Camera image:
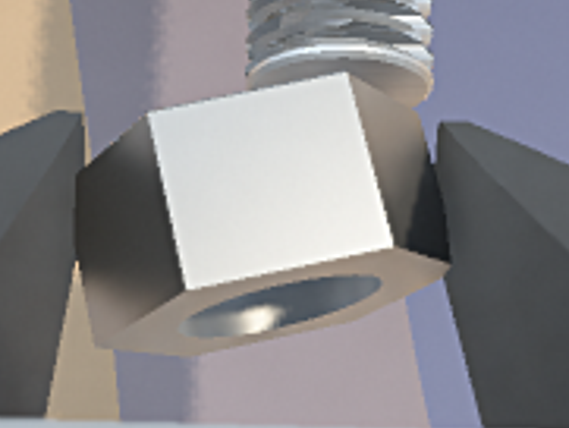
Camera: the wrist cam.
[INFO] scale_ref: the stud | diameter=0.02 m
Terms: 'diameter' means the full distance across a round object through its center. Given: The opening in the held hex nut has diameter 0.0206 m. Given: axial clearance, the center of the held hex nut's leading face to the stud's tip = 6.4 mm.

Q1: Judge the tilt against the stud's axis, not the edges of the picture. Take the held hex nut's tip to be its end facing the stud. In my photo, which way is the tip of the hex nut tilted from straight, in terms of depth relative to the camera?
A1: Toward the camera
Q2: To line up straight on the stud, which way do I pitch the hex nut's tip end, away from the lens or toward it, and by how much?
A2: Away from the lens, 2°
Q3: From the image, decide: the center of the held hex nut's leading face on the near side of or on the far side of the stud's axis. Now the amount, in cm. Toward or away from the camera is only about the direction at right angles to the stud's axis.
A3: 0.11 cm to the near side
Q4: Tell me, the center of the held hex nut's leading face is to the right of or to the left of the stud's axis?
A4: left
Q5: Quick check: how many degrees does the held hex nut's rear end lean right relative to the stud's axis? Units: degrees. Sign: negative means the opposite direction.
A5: 14
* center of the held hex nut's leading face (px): [241, 146]
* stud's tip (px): [339, 92]
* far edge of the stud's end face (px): [336, 123]
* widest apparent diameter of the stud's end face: 176 px
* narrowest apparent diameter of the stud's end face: 66 px
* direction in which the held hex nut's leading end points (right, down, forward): [-0.22, -0.93, 0.30]
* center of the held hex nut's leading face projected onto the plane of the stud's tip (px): [242, 87]
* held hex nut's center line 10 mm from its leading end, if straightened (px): [240, 241]
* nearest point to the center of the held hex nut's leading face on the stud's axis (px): [339, 151]
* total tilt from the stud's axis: 14°
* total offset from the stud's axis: 1.00 cm
